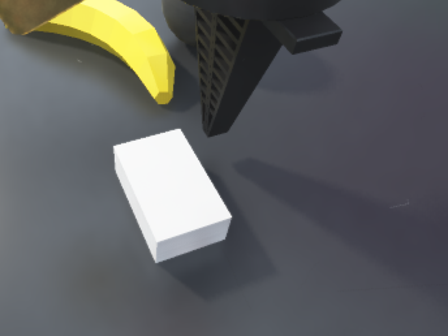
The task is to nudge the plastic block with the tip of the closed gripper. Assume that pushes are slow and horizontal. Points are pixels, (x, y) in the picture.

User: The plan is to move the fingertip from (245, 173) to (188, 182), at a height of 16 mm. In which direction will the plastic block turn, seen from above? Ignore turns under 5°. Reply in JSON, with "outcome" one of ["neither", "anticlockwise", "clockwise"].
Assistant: {"outcome": "neither"}
